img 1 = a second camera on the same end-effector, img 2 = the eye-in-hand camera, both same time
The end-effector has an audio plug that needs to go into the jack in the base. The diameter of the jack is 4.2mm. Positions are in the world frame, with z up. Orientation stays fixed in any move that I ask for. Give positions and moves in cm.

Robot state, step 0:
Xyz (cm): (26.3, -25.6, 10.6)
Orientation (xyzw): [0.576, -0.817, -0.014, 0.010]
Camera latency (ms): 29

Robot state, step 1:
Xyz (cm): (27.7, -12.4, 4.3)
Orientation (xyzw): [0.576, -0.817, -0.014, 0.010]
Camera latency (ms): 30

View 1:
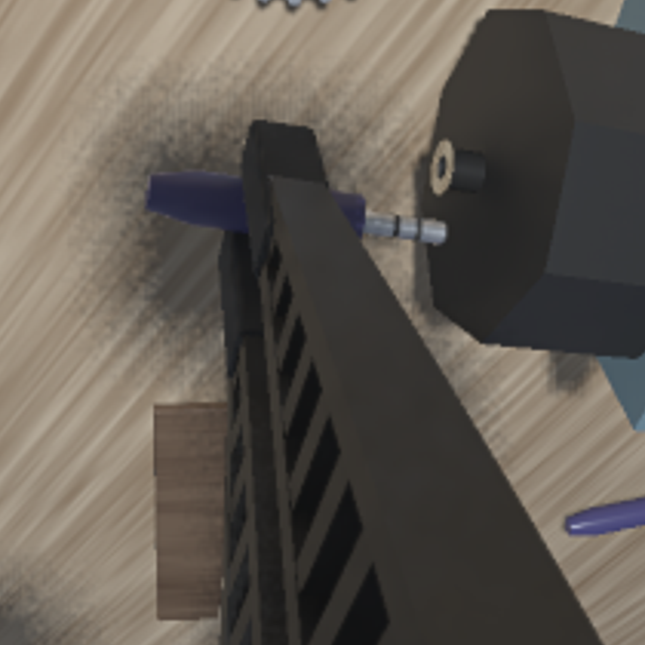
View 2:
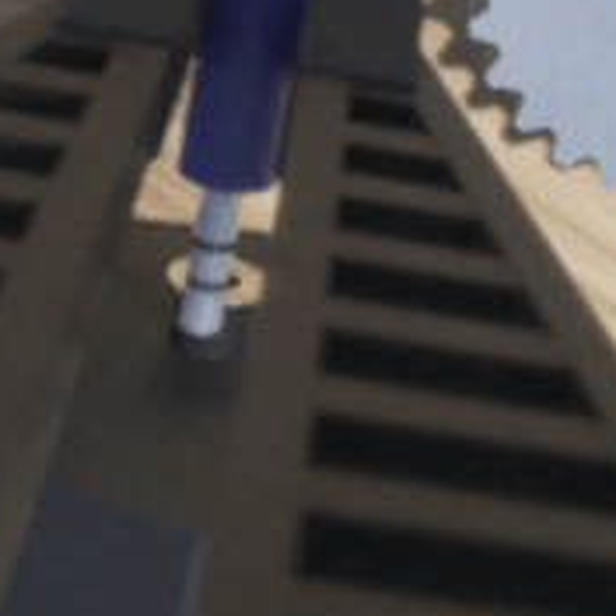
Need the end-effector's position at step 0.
(26.3, -25.6, 10.6)

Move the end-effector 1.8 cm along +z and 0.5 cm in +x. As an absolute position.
(28.2, -12.4, 6.1)
